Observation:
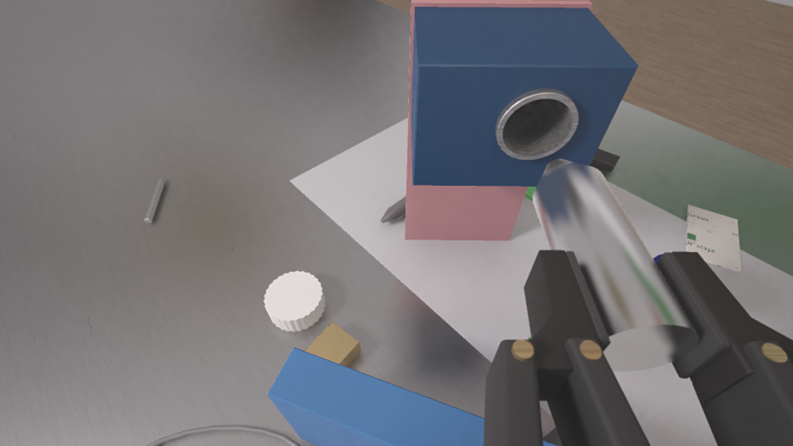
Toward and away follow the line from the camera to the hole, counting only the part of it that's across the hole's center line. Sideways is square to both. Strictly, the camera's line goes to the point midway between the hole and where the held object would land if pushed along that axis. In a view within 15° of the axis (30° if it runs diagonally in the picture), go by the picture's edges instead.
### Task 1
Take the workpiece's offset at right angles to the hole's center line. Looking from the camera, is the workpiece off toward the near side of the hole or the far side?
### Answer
Near side

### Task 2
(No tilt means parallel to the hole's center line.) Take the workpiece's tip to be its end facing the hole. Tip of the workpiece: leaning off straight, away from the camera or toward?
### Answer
Away

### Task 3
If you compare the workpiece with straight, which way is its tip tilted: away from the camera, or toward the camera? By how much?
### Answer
Away from the camera, 3 degrees

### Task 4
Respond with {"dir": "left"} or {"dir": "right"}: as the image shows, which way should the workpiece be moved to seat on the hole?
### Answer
{"dir": "left"}
